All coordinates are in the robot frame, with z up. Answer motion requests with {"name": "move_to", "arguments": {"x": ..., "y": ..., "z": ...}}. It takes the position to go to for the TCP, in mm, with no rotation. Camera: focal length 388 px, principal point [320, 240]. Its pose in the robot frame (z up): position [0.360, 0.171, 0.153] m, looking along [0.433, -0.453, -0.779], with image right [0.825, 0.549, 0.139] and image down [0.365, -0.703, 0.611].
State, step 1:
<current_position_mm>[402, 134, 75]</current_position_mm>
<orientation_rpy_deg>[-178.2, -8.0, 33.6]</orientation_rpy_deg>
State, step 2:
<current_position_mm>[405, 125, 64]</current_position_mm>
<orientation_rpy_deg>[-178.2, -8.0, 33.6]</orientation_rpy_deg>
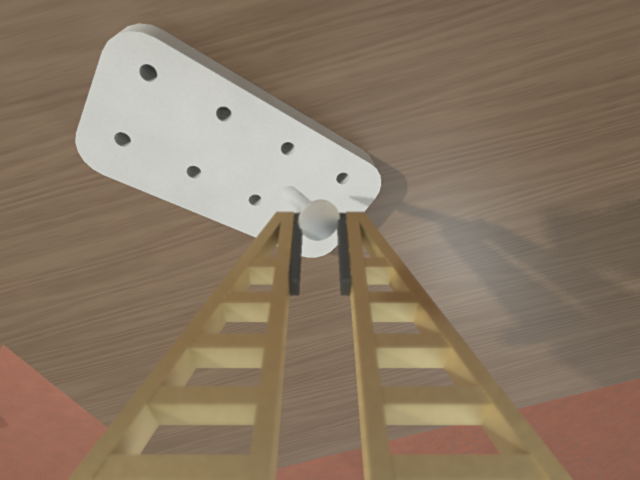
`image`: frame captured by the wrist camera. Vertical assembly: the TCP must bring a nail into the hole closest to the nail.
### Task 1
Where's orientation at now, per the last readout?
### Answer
[-178.2, -8.0, 33.6]

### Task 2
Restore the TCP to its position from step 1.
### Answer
{"name": "move_to", "arguments": {"x": 402, "y": 134, "z": 75}}

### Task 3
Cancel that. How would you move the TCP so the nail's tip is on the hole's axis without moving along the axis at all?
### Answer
{"name": "move_to", "arguments": {"x": 405, "y": 130, "z": 64}}
